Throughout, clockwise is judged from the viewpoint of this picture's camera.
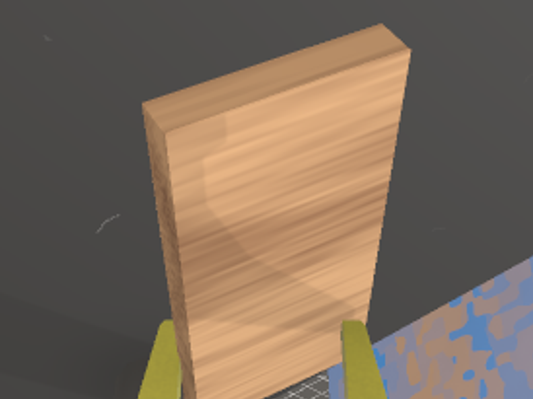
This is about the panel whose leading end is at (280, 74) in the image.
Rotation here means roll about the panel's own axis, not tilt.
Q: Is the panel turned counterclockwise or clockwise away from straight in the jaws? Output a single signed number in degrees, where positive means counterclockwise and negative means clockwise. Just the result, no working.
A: 29
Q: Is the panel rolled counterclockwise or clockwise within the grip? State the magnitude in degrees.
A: 29 deg counterclockwise
